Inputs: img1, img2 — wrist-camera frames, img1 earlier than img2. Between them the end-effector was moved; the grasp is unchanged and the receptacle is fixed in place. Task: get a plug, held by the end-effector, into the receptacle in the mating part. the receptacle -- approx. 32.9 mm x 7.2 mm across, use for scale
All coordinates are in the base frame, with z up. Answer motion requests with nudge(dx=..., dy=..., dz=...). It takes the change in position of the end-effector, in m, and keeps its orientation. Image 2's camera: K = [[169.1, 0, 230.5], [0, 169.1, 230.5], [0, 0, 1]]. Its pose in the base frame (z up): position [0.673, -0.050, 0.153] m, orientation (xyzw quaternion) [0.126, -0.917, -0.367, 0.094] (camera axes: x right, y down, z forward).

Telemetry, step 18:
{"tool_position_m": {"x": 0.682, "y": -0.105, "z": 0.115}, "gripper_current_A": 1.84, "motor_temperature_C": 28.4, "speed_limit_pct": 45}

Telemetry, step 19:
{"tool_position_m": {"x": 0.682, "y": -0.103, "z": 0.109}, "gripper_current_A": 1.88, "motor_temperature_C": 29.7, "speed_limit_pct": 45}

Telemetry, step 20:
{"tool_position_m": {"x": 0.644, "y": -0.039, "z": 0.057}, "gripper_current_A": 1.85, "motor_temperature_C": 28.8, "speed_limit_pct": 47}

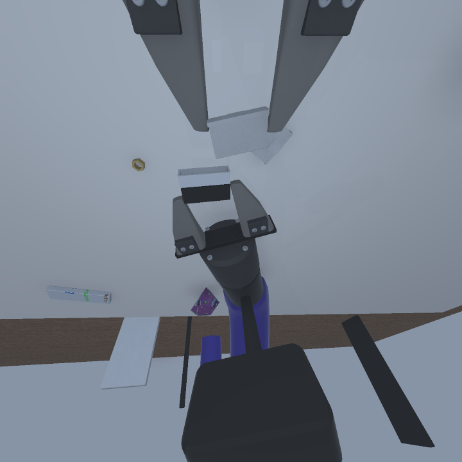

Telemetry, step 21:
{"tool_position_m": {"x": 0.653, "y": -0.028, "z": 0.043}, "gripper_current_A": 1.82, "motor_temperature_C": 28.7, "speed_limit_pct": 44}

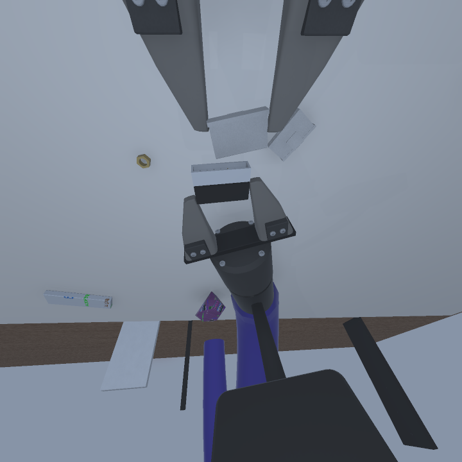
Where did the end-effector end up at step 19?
{"x": 0.682, "y": -0.103, "z": 0.109}
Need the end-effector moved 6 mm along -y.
nudge(dx=0.000, dy=-0.006, dz=0.000)
